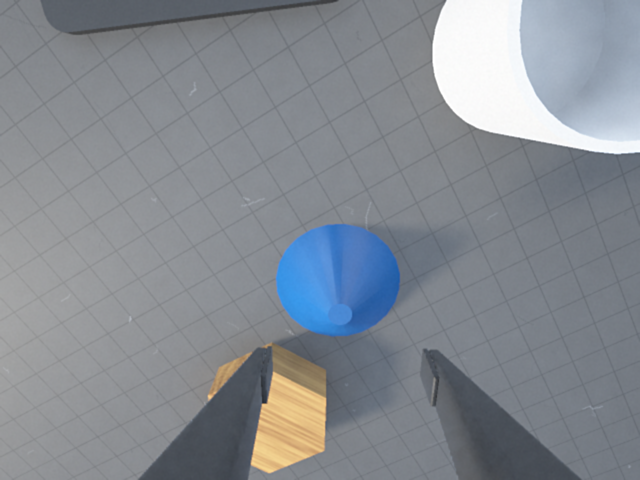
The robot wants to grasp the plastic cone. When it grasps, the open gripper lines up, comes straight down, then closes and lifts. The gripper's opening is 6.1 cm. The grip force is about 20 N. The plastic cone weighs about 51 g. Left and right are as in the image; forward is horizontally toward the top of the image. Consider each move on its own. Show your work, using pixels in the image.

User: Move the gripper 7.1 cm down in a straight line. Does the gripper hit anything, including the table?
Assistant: Path of the gripper's tip: (346, 360) to (340, 284)
Height above the table: 7.1 cm to -0.1 cm
After 6.4 cm, a finger hits the plastic cone at (285, 283).
Answer: Yes.

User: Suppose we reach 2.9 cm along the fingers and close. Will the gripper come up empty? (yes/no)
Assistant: Open fingertips: (280, 322) and (407, 324)
Their height above the table: 4.2 cm
Way in: clear.
Between the pads: nothing. They close 0.6 cm short of it.
Answer: yes
